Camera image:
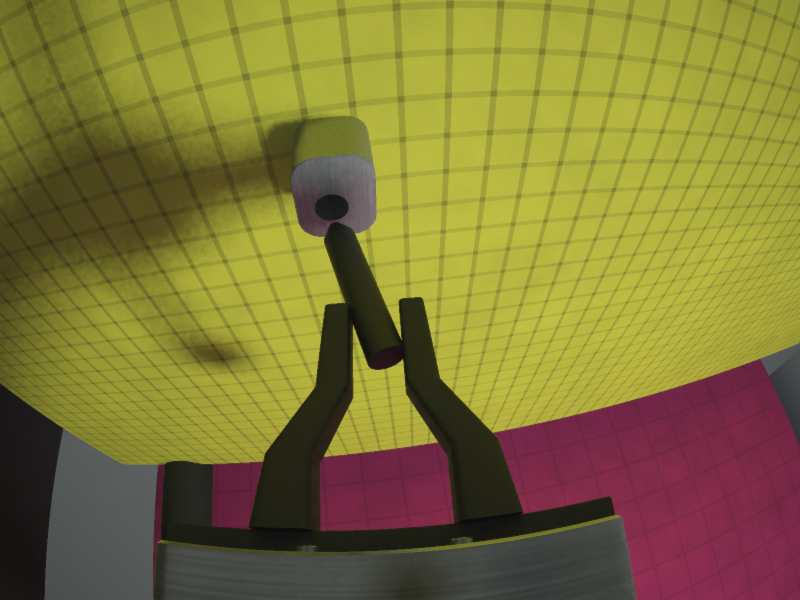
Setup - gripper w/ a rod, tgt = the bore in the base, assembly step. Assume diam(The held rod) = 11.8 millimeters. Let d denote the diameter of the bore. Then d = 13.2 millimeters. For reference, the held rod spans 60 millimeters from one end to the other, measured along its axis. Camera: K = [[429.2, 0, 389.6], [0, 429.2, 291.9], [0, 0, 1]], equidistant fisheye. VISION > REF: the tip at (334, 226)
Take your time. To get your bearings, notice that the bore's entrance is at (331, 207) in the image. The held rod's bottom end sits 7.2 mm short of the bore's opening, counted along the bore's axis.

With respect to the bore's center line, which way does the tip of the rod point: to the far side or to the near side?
Far side
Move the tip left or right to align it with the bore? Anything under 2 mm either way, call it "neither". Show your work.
Tip at (334, 226), bore at (331, 207)
Gap along the axis ≈ 7.2 mm
Pushed straight in, it lands at (334, 214)
Its miss has a component of 2.3 px right
Scale that way ≈ 2.6 px/mm
Offset = 2.3 / 2.6 = 0.9 mm
Answer: neither
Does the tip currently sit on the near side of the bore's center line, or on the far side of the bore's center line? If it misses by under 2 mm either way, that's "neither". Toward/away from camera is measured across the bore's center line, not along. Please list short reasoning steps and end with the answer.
Tip at (334, 226), bore at (331, 207)
Gap along the axis ≈ 7.2 mm
Pushed straight in, it lands at (334, 214)
Its miss has a component of 6.3 px to the far side
Scale that way ≈ 1.98 px/mm
Offset = 6.3 / 1.98 = 3.2 mm
Answer: Far side
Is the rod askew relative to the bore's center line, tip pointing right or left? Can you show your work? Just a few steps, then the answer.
Tip at (334, 226)
50 mm back along its center line: (376, 331)
If it were straight, that would be at (341, 339)
The difference has a component of 34.6 px right
At about 3.33 px/mm, that's 34.6 / 3.33 = 10.4 mm
Its tail end leans asin(10.4 / 50) = 12° that way, so its tip points left
Answer: Left
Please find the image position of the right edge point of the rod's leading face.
(340, 225)
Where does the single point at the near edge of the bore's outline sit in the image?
(331, 194)
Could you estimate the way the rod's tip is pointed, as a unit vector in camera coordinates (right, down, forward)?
[-0.33, -0.73, 0.60]
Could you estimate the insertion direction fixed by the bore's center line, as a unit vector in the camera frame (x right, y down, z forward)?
[-0.12, -0.78, 0.62]
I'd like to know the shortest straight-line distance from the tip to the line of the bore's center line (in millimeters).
3.3 mm
